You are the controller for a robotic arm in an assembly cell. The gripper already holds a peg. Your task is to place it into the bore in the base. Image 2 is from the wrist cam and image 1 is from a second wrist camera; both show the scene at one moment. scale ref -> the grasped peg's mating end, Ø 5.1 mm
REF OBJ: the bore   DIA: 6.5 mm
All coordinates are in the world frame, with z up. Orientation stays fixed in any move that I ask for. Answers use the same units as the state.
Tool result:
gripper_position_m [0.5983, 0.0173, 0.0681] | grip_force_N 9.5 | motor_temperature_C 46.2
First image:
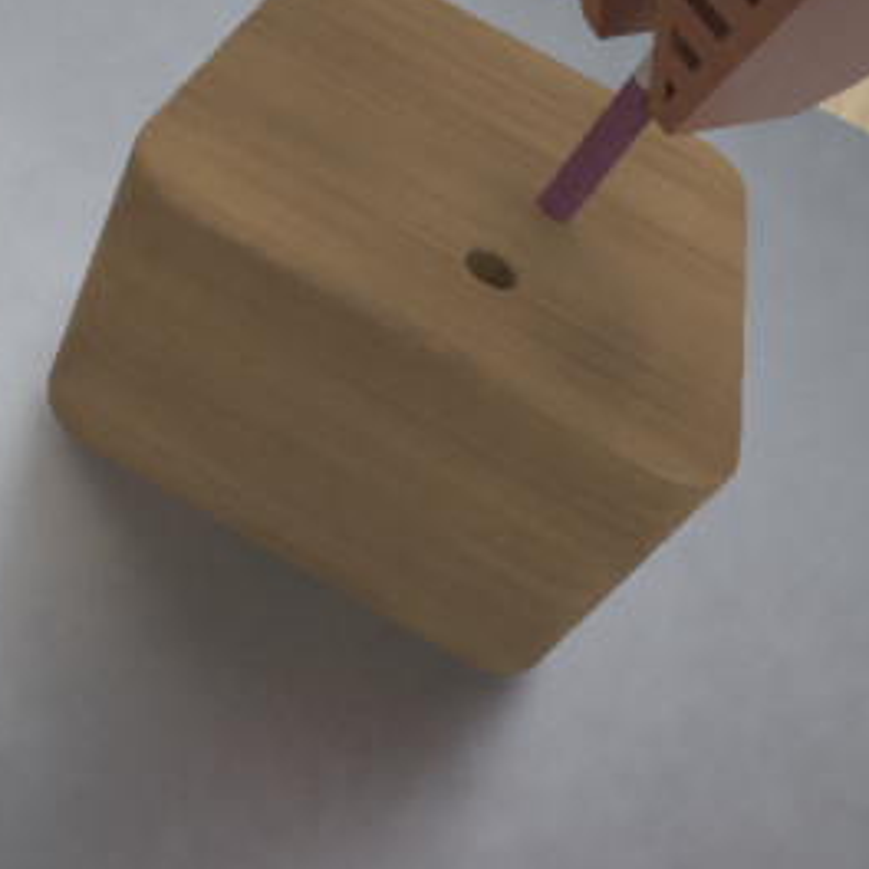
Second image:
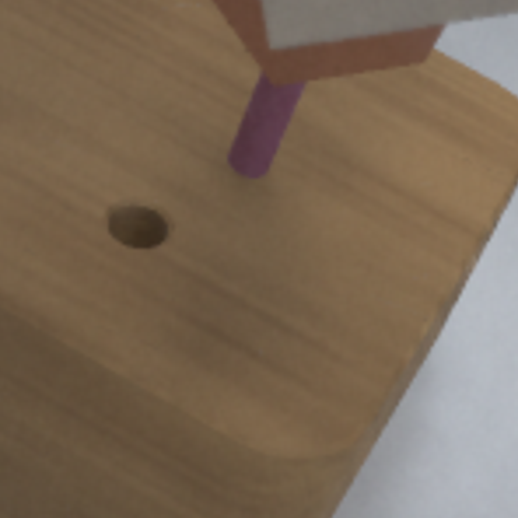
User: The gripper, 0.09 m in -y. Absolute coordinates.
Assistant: [0.5983, -0.0727, 0.0681]
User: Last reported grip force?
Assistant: 9.5 N
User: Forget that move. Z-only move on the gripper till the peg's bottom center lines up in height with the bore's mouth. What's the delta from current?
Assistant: [0.0000, 0.0000, -0.0017]
